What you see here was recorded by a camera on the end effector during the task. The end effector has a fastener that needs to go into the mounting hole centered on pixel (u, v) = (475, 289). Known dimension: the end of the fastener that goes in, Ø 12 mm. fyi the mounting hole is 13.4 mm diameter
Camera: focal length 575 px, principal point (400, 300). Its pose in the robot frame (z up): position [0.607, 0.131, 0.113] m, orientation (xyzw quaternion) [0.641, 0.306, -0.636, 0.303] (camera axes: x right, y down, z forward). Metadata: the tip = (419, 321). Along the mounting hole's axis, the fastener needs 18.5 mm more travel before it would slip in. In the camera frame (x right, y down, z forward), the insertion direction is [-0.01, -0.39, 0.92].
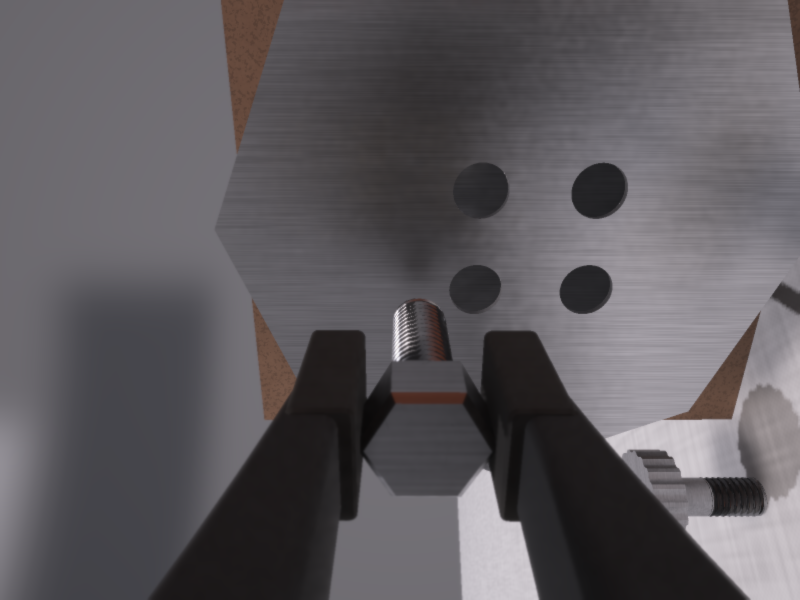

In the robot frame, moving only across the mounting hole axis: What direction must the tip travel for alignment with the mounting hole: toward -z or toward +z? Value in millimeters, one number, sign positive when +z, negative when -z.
-15.0

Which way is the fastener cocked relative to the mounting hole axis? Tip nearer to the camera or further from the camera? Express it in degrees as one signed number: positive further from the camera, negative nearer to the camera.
1

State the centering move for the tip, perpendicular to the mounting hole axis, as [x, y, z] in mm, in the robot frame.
[-0.1, 0.2, -15.0]
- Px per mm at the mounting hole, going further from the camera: 3.6

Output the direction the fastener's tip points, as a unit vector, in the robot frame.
[-0.87, -0.49, -0.01]
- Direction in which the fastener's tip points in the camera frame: [0.00, -0.37, 0.93]
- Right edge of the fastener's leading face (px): (444, 316)
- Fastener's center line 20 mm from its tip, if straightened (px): (422, 365)
